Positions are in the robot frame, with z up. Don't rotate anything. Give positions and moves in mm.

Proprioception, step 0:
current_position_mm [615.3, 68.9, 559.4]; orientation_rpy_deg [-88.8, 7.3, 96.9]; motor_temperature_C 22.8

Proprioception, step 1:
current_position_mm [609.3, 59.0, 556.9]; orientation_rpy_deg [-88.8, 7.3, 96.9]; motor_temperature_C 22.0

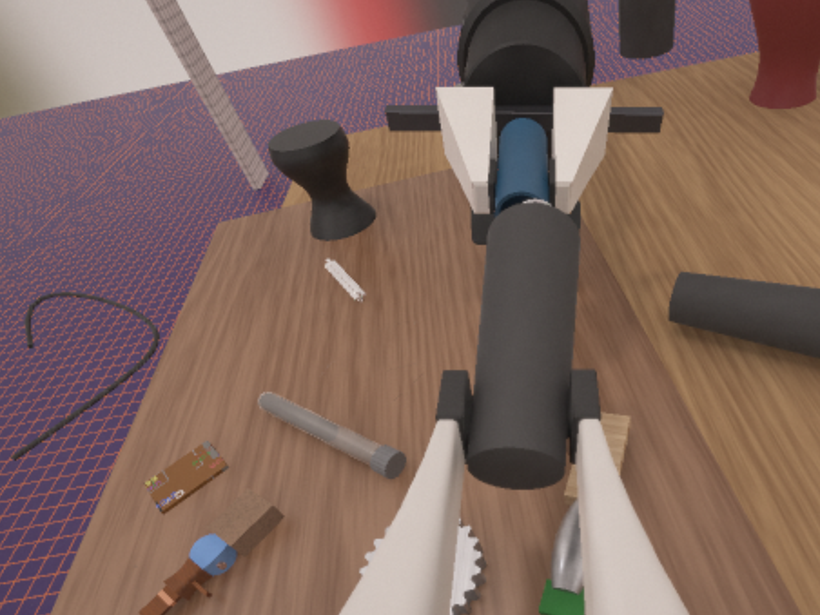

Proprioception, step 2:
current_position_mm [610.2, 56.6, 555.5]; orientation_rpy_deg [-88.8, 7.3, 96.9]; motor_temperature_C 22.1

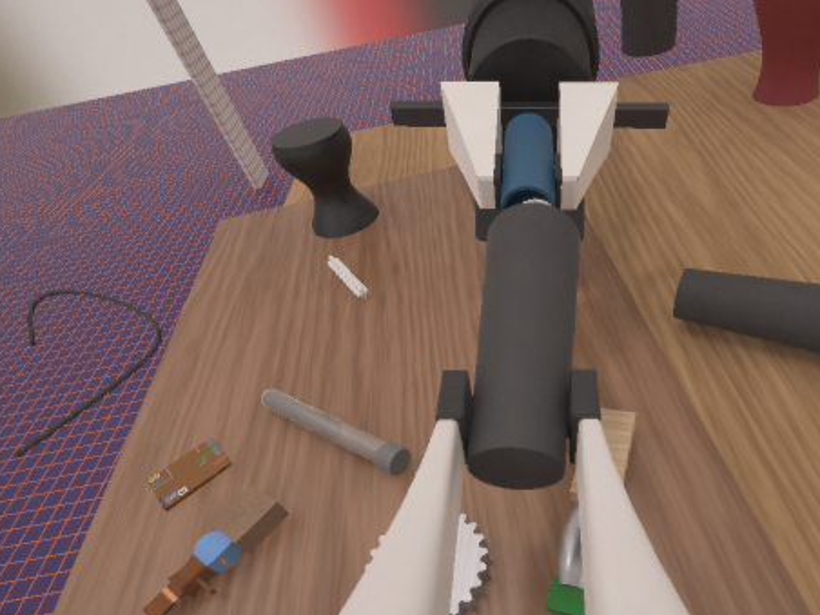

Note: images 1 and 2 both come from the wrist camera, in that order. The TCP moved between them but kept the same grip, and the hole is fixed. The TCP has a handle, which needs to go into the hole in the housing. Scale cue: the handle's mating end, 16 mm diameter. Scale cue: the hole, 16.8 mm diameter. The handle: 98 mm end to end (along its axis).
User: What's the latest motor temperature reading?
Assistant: 22.1 C
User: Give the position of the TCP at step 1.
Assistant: [609.3, 59.0, 556.9]
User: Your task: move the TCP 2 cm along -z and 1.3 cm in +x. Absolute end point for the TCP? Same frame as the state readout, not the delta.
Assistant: [623.2, 56.6, 535.5]
